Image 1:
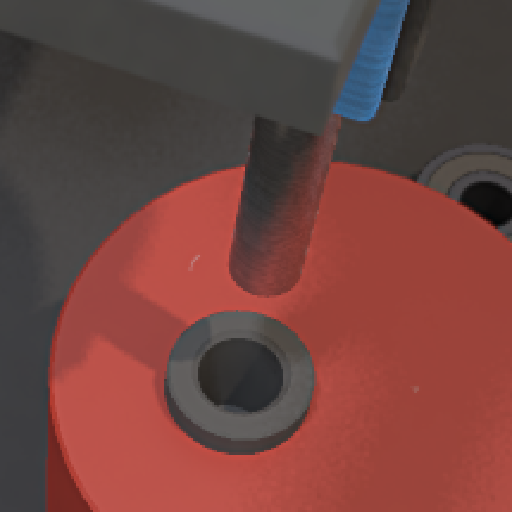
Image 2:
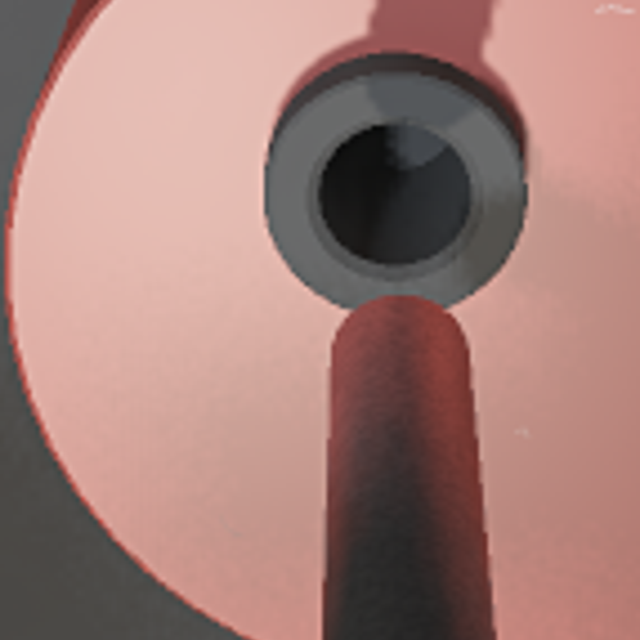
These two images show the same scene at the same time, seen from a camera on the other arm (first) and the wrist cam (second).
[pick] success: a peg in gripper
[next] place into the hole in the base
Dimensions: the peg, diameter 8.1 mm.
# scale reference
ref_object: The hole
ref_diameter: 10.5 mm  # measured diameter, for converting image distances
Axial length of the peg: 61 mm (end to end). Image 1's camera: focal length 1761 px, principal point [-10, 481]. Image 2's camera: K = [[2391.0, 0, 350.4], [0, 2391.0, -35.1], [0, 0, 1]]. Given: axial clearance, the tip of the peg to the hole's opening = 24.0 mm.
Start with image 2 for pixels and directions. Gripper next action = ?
It's lined up and straight, so slide it straight in.
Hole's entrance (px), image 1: [241, 372]
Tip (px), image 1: [265, 265]
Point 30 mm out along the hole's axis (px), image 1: [272, 234]
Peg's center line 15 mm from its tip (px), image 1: [283, 185]
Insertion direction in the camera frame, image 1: [0.02, 0.43, 0.90]
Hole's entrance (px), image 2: [395, 199]
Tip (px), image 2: [400, 358]
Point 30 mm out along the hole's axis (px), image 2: [401, 406]
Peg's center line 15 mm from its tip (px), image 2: [404, 486]
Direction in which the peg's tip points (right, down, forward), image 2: [0.01, -0.29, 0.96]
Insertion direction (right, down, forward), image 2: [0.01, -0.29, 0.96]
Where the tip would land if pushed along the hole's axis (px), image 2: [395, 199]
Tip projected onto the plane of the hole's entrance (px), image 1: [241, 372]
